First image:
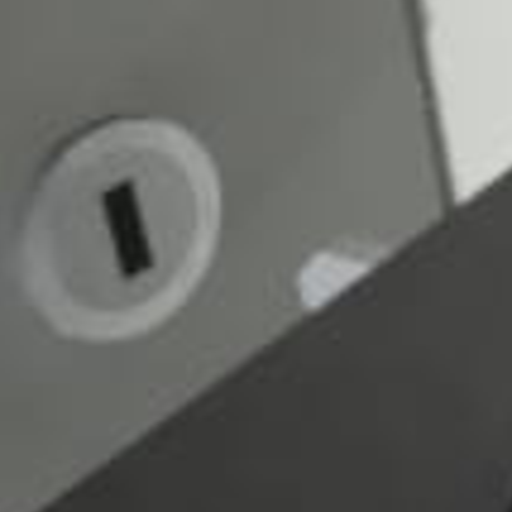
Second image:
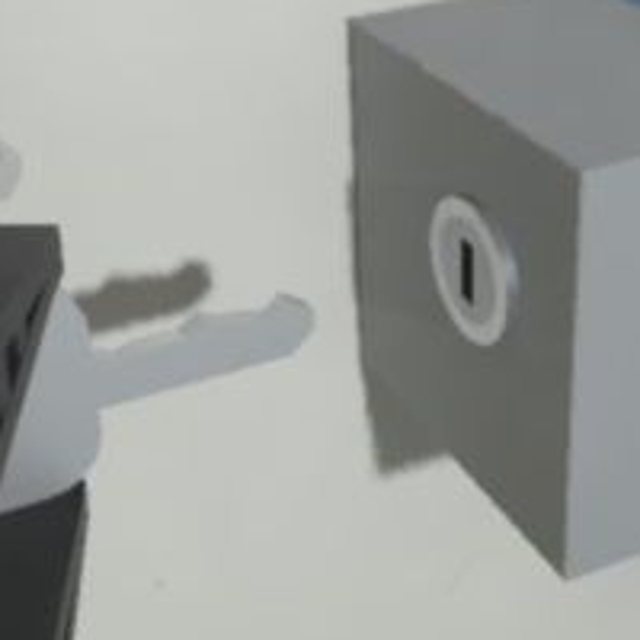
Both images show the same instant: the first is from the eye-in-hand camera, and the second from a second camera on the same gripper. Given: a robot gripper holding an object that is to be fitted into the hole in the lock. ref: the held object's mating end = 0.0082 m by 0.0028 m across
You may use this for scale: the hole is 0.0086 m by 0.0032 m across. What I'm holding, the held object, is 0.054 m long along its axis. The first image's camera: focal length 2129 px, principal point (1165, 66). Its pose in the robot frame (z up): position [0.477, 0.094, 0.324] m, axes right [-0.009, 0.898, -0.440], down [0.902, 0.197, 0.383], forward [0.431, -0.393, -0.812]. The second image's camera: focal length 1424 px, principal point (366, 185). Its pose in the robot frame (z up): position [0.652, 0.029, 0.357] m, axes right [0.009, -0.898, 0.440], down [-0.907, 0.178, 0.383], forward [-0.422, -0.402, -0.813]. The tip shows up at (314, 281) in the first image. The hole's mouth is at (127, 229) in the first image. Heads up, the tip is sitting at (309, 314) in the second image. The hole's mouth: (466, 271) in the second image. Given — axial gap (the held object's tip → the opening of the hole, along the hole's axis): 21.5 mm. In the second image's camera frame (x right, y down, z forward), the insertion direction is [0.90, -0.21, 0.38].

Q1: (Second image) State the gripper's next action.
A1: It's lined up and straight, so guide it straight in.

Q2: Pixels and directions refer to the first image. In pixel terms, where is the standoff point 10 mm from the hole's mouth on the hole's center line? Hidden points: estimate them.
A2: (212, 253)

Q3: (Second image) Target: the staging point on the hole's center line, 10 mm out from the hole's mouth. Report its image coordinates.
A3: (395, 290)

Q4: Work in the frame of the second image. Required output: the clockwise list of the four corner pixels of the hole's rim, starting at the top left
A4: (460, 235), (473, 246), (473, 306), (460, 295)

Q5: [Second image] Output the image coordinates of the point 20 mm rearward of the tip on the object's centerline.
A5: (149, 357)

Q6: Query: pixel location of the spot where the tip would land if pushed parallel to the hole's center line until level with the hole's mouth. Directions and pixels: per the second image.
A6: (467, 271)

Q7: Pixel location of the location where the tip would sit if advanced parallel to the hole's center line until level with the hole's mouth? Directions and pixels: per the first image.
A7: (127, 229)
